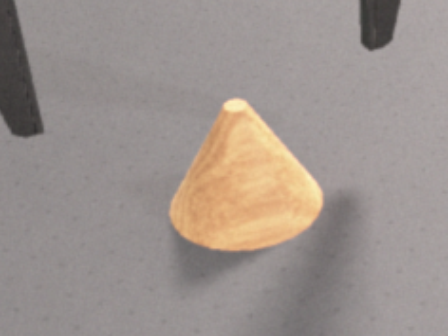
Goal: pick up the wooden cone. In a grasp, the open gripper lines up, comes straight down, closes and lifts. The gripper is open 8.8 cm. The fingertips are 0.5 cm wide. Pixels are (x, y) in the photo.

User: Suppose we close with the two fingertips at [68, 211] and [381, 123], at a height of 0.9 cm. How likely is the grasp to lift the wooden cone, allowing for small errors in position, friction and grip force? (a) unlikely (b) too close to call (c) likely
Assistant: b
